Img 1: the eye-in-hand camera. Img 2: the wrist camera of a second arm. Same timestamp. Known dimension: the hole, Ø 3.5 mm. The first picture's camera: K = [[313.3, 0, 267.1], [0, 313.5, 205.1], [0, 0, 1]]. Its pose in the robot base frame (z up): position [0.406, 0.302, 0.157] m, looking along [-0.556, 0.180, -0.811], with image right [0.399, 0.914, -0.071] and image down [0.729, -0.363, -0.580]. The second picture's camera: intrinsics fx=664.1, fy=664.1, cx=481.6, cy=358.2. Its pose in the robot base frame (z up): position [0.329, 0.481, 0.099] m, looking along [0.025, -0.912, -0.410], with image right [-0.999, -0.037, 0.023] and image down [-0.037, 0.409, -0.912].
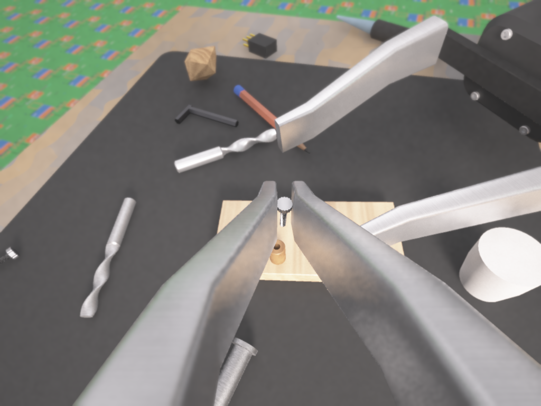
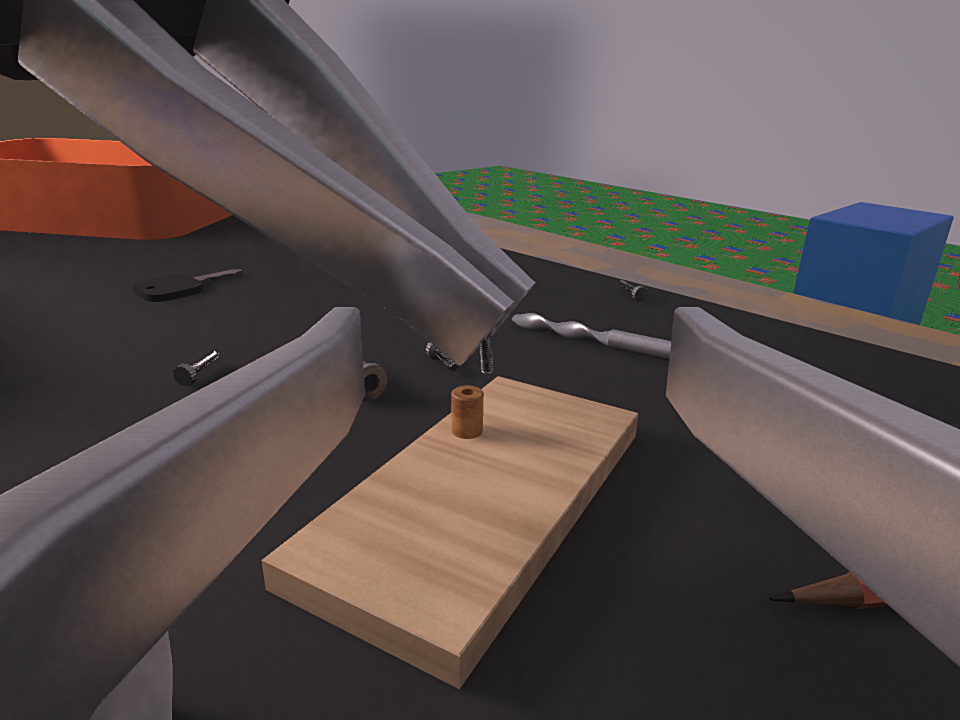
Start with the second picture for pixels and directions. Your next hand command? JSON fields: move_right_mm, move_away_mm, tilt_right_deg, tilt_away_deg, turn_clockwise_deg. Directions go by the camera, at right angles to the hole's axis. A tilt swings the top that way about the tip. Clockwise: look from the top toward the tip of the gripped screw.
{"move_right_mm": -4.8, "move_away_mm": 6.1, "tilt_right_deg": 3, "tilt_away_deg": 3, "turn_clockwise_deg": 0}
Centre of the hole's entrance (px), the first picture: [276, 246]
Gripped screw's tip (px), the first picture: [282, 224]
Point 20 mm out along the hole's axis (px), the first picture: [274, 225]
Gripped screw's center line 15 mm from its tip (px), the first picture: [284, 207]
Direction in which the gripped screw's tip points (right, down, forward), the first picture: [0.00, 0.55, 0.83]
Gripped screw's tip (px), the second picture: [487, 370]
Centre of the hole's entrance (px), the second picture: [467, 392]
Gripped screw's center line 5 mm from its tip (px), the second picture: [486, 352]
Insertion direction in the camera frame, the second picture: [-0.02, 0.91, 0.41]
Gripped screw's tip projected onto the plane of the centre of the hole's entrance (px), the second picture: [486, 403]
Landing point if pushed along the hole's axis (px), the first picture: [283, 234]

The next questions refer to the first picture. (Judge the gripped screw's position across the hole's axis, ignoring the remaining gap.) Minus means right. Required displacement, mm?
4 mm
